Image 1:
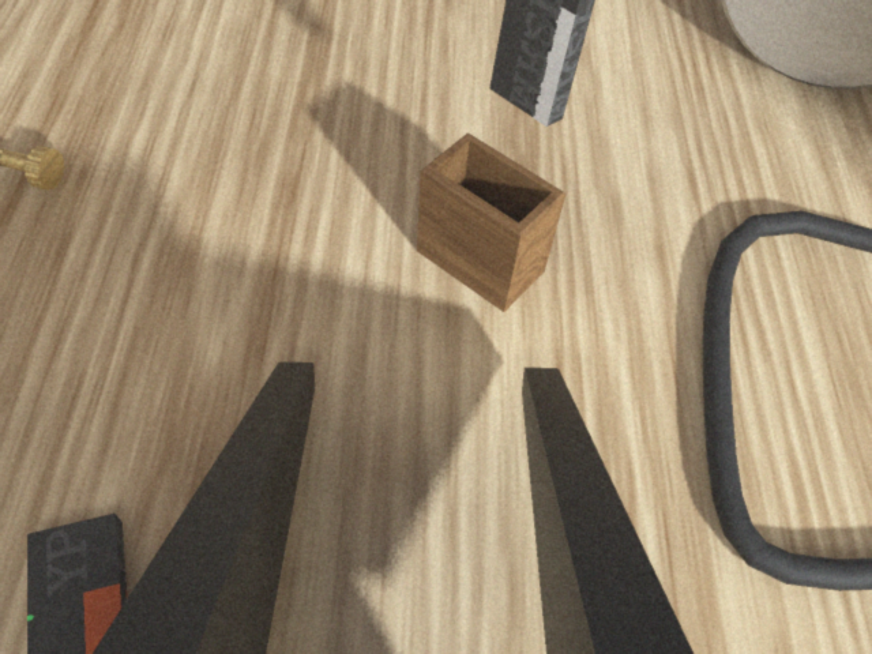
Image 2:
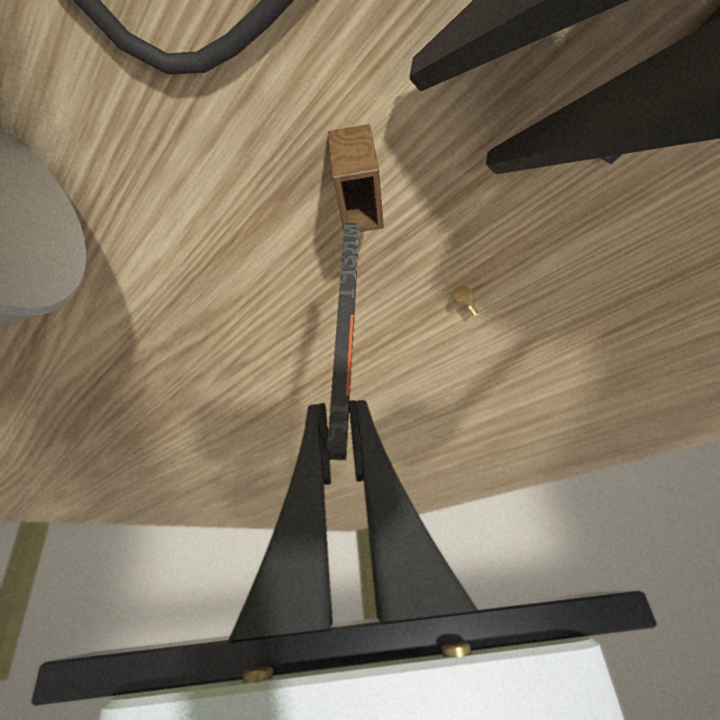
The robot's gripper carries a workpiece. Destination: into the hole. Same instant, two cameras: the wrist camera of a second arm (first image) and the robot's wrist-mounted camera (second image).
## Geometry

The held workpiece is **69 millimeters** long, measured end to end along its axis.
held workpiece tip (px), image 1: (525, 104)
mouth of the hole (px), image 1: (493, 180)
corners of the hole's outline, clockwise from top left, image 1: (434, 168), (469, 140), (552, 192), (518, 223)
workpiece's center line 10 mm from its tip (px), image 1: (537, 53)
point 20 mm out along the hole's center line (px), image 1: (506, 99)
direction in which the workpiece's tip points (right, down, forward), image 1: [-0.11, 0.66, 0.74]
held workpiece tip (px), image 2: (351, 239)
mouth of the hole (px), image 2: (360, 205)
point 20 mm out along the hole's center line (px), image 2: (366, 246)
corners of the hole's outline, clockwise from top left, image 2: (340, 181), (373, 175), (378, 225), (349, 230)
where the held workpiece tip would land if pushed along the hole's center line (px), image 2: (347, 203)
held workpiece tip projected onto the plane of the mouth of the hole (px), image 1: (512, 171)
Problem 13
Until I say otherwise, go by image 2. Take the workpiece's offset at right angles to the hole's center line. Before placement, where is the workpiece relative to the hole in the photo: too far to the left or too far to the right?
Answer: It's too far to the left.
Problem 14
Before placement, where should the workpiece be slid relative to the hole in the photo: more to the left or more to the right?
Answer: It should be slid more to the right.
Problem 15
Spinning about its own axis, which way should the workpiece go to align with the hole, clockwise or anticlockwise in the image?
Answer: It should go anticlockwise.
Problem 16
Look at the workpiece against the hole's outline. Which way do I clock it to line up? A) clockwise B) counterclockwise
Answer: B
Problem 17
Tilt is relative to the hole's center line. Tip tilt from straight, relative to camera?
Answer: 3° toward the camera.
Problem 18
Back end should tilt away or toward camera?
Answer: toward
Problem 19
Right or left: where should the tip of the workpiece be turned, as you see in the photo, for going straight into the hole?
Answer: left
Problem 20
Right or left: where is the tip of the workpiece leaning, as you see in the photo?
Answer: right
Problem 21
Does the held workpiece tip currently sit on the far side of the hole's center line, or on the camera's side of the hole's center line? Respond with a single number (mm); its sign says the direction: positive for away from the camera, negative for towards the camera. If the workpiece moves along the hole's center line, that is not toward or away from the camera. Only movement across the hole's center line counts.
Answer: -1.4
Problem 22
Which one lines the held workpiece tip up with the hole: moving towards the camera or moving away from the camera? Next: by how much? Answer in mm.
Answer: 1.4 mm away
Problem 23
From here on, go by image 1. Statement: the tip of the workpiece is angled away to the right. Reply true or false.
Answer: false
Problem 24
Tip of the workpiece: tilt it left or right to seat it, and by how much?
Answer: Right by 2°
